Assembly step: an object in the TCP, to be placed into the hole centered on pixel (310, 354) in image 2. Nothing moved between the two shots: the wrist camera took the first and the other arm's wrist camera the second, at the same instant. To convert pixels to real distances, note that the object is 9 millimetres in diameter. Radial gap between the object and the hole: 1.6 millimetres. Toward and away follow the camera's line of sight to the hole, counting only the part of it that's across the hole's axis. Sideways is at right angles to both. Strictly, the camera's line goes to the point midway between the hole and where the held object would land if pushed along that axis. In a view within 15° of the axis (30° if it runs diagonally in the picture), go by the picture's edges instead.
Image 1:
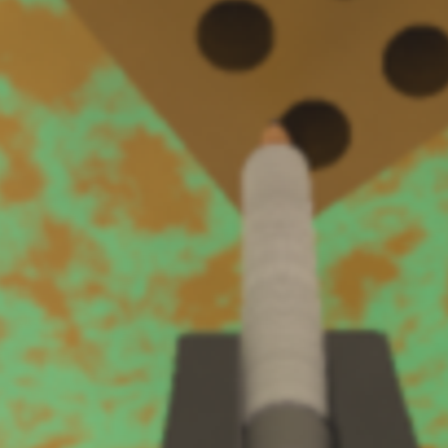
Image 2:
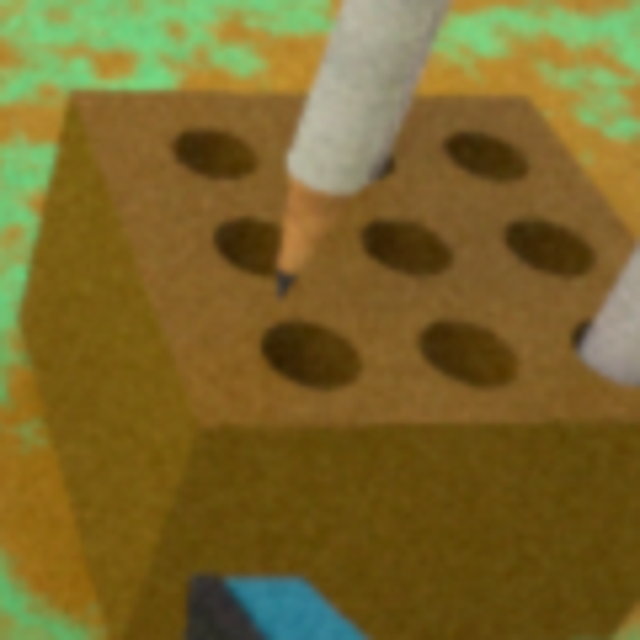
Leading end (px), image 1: [274, 120]
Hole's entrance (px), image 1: [313, 134]
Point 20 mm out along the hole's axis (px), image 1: [319, 185]
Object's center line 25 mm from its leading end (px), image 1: [276, 188]
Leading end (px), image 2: [279, 296]
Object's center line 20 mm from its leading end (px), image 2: [327, 169]
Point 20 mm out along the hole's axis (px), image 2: [363, 228]
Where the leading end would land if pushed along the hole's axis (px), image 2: [271, 317]
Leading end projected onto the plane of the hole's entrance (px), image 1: [273, 112]
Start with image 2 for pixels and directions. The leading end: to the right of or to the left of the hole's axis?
Left
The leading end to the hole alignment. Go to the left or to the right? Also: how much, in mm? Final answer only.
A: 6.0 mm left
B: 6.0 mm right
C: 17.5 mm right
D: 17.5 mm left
B
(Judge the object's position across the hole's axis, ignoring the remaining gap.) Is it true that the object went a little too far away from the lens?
Yes
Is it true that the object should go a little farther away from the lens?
No
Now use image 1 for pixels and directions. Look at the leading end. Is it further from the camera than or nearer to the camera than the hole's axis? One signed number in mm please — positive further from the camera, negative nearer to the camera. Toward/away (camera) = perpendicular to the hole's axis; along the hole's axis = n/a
-4.3
